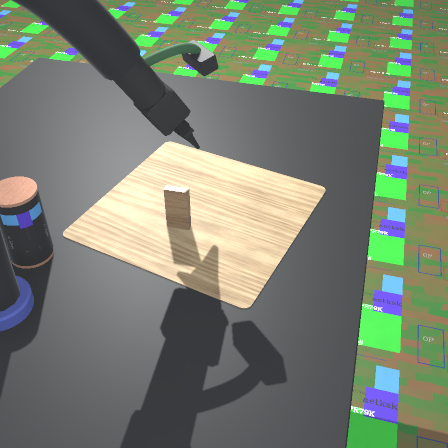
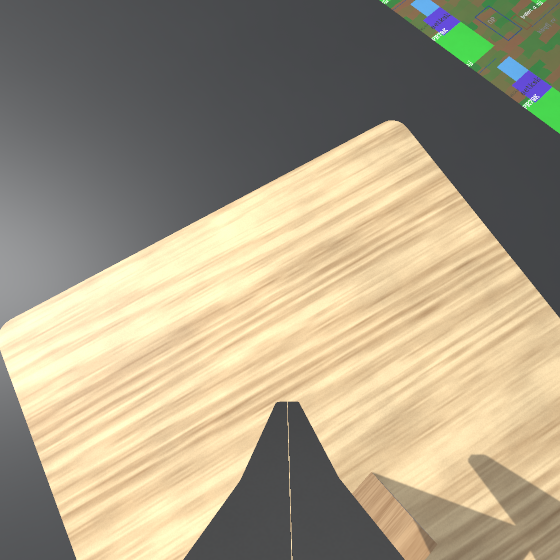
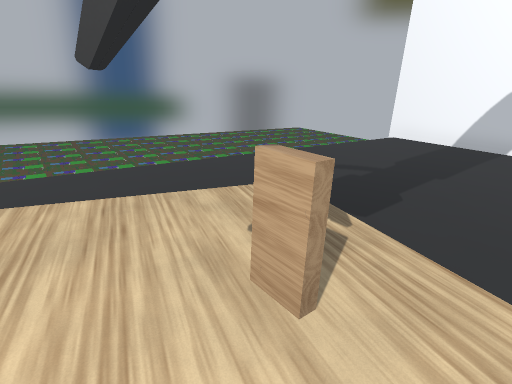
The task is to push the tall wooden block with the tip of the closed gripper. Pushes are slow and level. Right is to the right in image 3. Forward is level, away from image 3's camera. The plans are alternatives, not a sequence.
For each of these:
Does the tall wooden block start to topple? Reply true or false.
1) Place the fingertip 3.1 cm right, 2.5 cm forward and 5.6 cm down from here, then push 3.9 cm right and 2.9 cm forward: true
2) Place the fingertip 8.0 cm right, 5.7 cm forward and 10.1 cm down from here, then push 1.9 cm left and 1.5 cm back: false
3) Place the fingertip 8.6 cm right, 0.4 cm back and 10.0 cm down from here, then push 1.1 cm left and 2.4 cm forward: false
